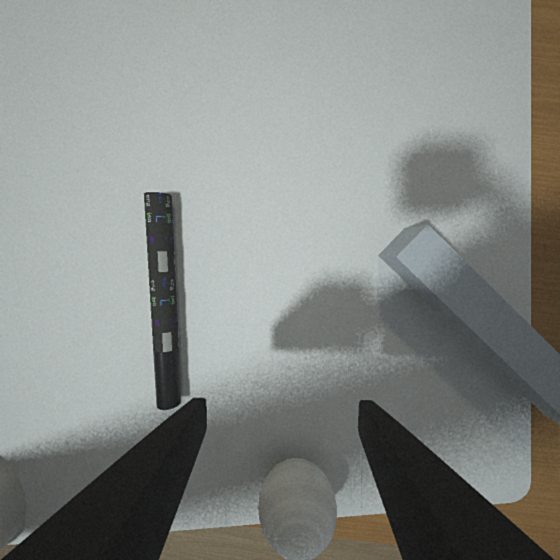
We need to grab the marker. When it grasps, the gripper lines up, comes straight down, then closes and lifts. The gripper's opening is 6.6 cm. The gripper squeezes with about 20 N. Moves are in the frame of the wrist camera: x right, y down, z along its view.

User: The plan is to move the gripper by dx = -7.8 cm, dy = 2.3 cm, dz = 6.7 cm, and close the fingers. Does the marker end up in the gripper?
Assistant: Yes
